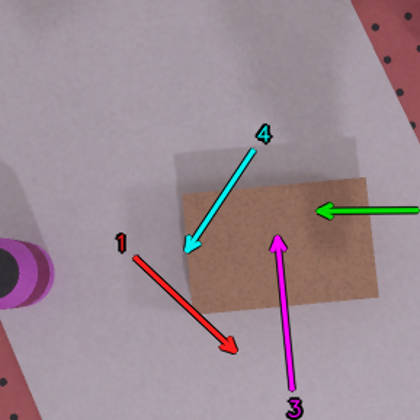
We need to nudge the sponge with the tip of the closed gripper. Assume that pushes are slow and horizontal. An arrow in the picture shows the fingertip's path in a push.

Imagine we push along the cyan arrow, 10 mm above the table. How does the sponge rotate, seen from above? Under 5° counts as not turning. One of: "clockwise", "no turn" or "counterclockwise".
counterclockwise
